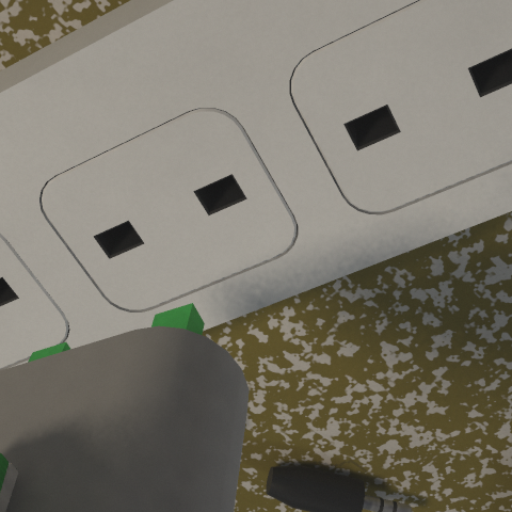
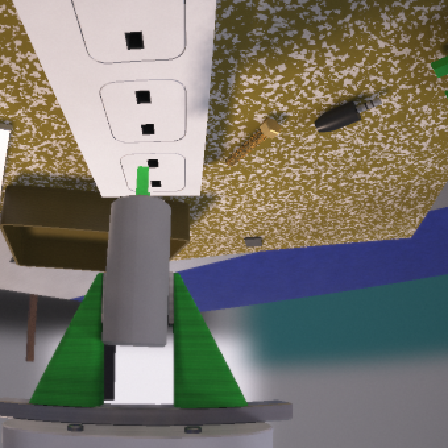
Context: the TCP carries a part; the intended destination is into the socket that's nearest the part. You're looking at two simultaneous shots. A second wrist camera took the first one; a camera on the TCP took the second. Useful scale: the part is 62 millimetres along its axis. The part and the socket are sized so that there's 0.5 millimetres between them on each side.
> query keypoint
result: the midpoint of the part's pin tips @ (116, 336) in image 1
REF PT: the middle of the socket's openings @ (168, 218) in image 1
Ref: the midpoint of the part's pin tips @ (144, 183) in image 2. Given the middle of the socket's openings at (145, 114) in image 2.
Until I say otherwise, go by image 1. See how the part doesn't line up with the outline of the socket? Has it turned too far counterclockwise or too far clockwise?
clockwise
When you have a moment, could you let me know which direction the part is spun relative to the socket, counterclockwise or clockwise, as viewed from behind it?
Clockwise
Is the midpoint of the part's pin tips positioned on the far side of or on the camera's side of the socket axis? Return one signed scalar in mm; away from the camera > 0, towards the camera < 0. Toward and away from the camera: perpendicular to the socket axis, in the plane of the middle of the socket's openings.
+3.1
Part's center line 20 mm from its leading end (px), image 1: (80, 433)
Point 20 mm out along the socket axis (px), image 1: (152, 280)
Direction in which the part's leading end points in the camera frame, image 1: [0.12, -0.49, 0.86]
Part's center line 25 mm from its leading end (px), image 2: (141, 243)
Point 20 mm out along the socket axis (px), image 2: (144, 152)
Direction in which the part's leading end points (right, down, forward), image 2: [0.04, -0.99, 0.16]
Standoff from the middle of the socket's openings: 31.8 mm
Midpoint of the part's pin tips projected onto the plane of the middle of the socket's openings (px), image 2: (147, 120)
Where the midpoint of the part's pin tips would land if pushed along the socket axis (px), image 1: (148, 227)
